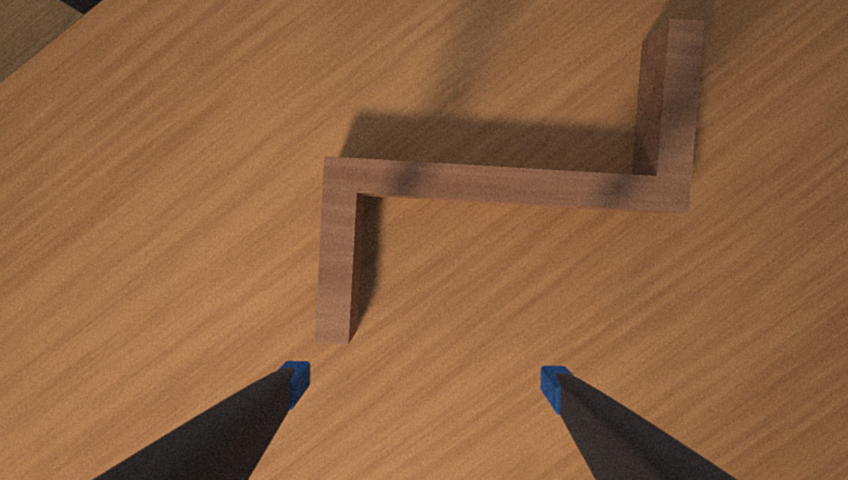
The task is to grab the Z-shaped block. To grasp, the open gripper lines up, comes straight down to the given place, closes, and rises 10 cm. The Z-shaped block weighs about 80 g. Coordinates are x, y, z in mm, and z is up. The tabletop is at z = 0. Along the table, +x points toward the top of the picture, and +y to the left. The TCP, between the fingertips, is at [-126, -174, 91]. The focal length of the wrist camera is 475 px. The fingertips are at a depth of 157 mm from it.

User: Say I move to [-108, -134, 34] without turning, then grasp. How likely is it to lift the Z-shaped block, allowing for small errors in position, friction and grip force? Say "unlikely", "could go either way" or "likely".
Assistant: unlikely
